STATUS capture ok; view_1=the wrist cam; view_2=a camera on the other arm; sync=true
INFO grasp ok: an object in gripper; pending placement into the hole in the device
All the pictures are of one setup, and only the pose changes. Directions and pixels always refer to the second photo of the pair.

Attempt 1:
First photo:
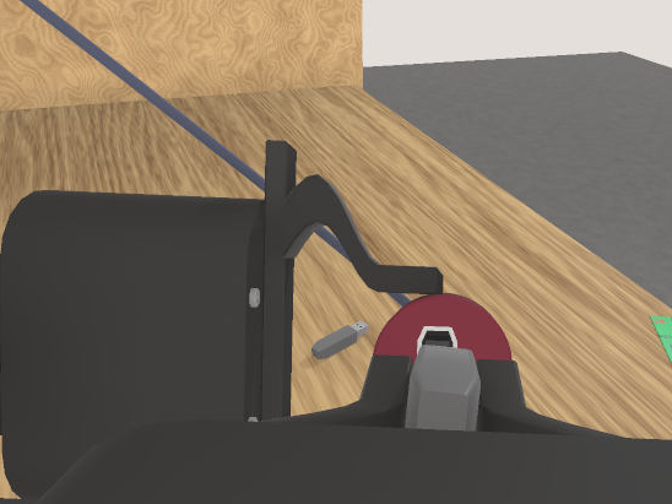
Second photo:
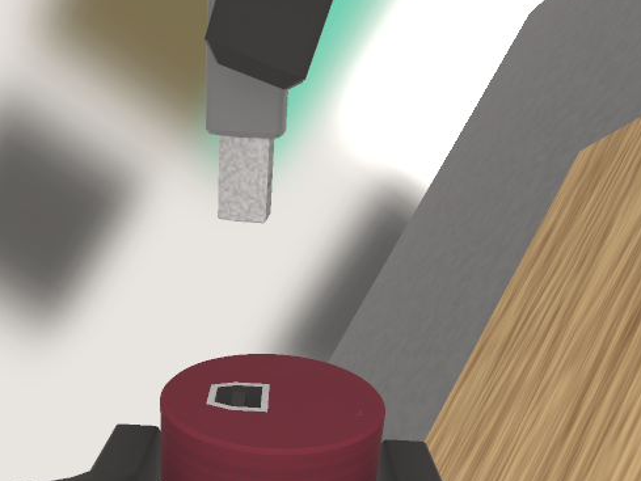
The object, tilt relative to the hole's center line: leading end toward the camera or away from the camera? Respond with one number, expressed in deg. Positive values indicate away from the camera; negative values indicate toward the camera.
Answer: 0
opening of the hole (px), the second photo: (238, 395)
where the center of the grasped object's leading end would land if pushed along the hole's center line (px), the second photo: (238, 390)
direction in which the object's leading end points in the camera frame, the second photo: [-0.05, 0.92, 0.39]

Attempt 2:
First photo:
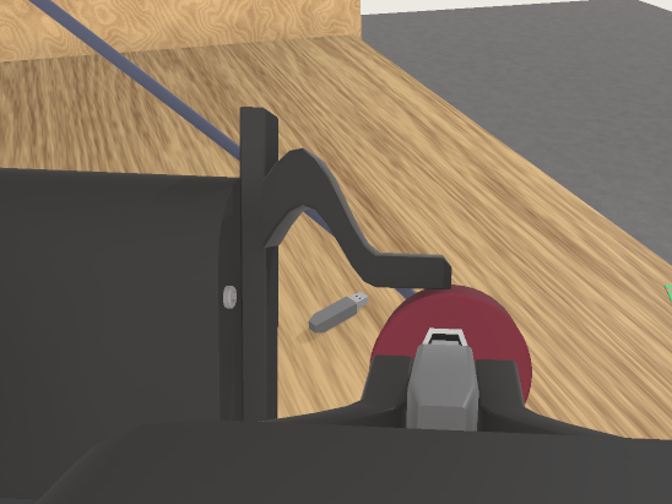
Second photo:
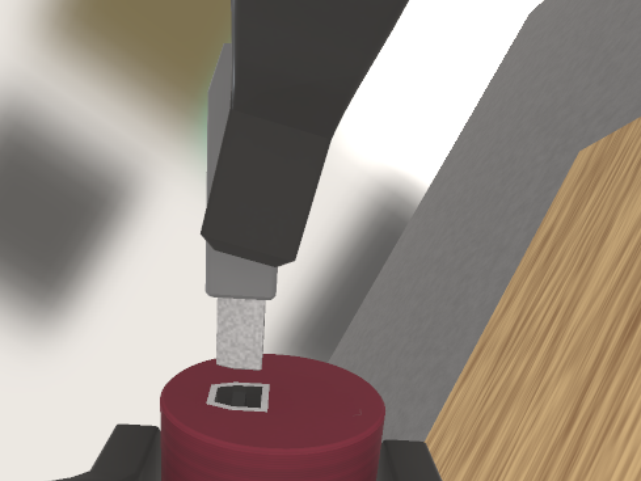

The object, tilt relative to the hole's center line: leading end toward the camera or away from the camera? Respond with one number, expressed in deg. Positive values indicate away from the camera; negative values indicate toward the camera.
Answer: 0
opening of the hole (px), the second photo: (238, 395)
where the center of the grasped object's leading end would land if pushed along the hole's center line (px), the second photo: (238, 395)
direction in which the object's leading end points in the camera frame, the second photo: [-0.05, 0.92, 0.39]

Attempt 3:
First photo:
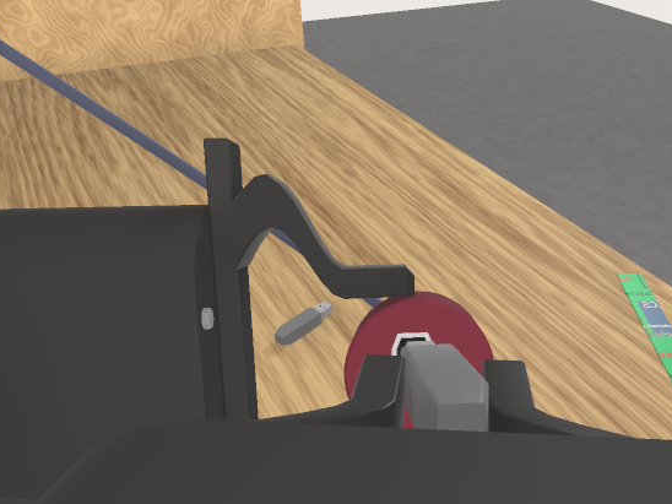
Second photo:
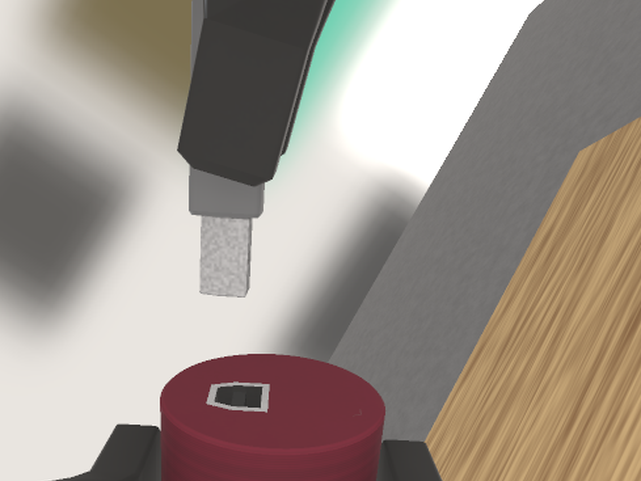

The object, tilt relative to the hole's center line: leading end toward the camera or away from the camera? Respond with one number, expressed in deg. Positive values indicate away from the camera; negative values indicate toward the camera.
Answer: -6
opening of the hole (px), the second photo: (238, 395)
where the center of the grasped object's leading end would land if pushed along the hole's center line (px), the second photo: (222, 391)
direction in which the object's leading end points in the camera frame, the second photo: [-0.05, 0.96, 0.29]

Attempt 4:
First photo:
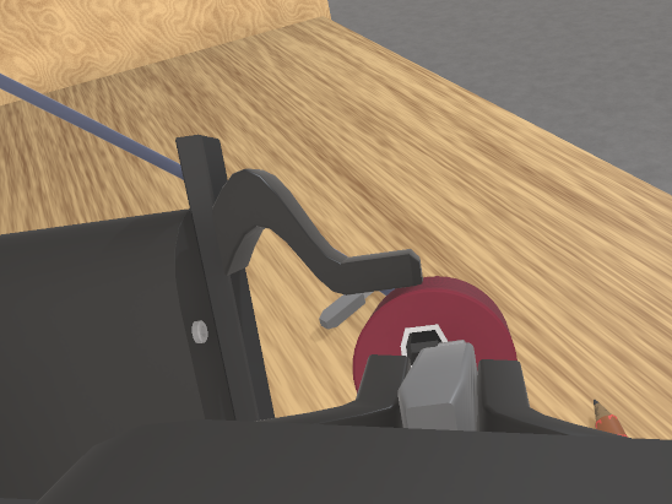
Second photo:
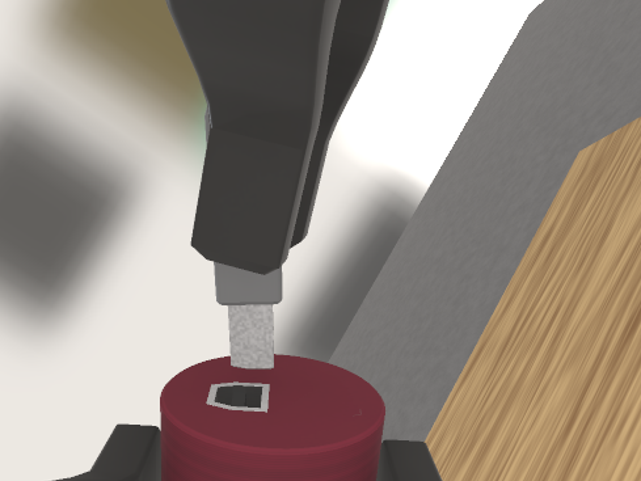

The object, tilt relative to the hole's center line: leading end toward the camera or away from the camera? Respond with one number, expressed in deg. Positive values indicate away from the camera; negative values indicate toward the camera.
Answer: 3
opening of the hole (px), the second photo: (238, 395)
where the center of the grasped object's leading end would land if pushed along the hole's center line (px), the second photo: (252, 380)
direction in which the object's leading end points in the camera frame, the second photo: [0.02, 0.90, 0.44]
